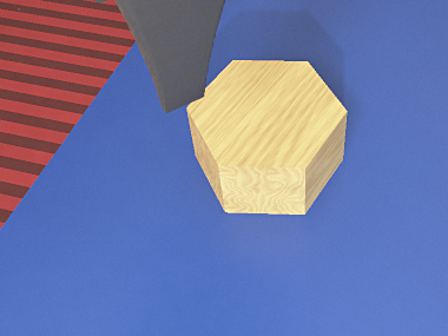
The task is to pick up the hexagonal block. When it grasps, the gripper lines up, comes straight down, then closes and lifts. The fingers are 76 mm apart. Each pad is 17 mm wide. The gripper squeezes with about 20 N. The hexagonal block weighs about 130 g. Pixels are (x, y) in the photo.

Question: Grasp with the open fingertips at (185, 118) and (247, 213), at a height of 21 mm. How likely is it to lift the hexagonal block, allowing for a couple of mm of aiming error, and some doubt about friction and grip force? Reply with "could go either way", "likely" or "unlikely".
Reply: could go either way
